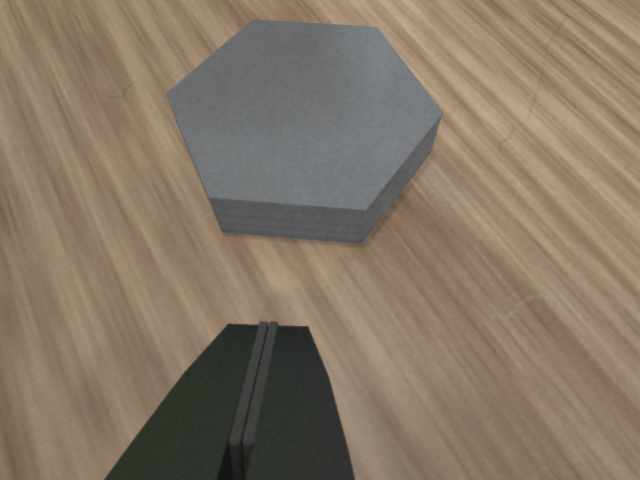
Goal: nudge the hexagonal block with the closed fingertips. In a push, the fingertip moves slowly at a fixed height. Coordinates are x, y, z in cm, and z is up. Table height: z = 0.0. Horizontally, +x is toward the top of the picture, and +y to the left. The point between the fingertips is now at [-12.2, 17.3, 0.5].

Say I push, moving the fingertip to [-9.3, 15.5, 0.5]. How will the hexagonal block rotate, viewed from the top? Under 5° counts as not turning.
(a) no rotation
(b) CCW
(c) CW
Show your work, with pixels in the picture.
The push goes from [269, 344] to [365, 201].
In the picture, it goes mostly up.
The center of mass is at [303, 124].
The push's line passes right of the center of mass.
Pushing up, right of the center of mass, turns it counterclockwise.
Answer: b

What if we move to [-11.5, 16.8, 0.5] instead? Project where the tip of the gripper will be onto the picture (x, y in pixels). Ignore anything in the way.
[297, 305]
